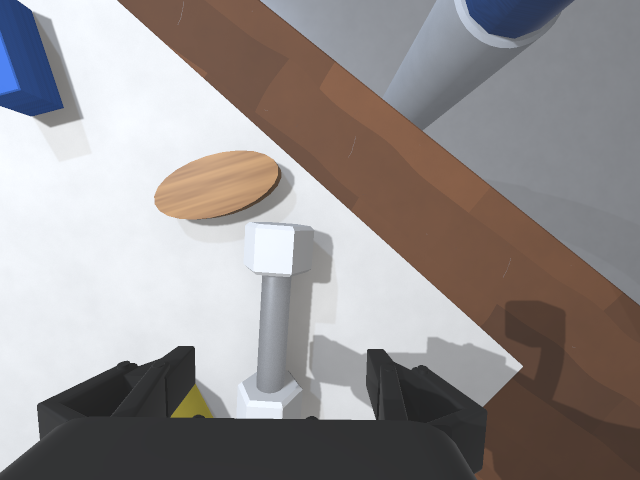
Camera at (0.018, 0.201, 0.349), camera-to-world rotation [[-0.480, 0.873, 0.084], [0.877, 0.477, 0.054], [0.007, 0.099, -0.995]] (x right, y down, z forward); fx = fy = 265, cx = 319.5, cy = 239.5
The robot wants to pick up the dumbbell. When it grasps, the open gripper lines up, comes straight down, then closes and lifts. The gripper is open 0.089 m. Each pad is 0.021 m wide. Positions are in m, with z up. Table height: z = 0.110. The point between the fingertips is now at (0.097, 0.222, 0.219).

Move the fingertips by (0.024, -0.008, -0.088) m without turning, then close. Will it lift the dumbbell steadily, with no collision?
Yes.

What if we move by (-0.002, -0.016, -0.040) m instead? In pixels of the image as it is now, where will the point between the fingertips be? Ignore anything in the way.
(269, 319)

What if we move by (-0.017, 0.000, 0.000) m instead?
(296, 338)

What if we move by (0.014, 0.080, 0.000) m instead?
(400, 454)
